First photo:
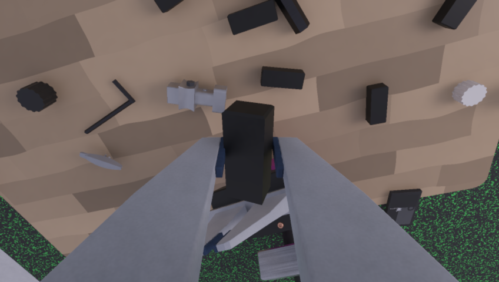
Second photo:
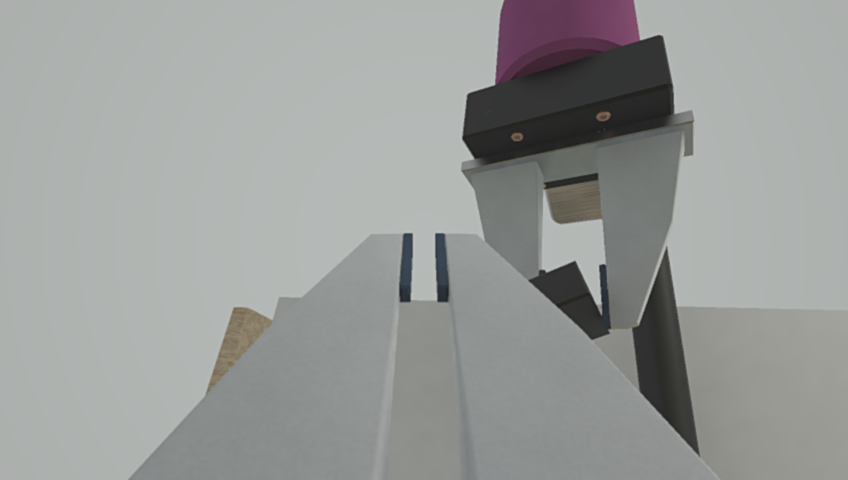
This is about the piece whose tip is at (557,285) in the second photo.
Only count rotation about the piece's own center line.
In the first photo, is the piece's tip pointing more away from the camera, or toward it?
Away

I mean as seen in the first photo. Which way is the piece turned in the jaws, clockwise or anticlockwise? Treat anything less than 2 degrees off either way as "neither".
Clockwise

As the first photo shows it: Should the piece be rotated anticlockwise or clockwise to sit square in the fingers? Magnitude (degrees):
20 degrees anticlockwise
